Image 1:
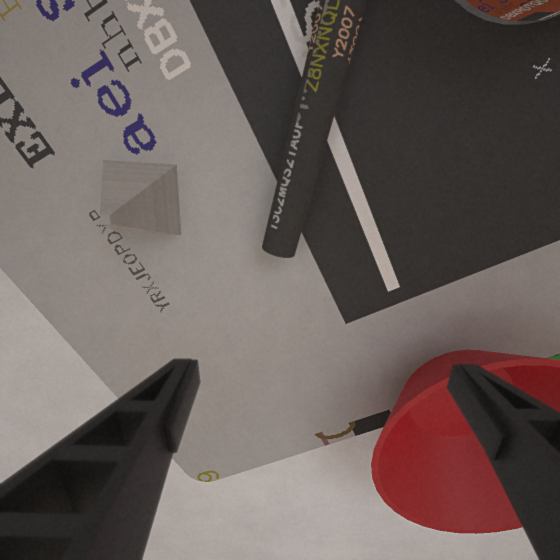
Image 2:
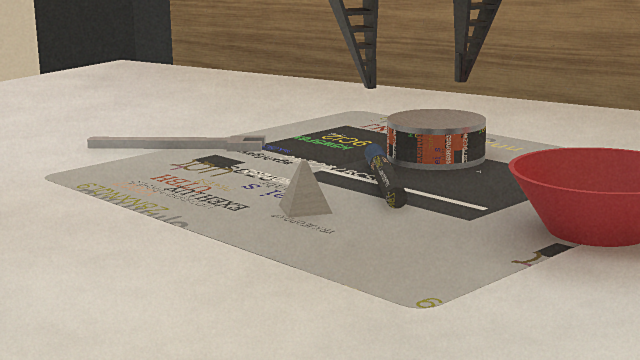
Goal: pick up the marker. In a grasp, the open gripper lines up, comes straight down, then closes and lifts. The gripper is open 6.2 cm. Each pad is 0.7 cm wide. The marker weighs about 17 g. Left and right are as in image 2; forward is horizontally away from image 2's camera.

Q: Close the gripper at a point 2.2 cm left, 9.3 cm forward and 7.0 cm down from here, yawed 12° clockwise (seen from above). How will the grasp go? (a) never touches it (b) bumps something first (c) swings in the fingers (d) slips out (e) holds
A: a
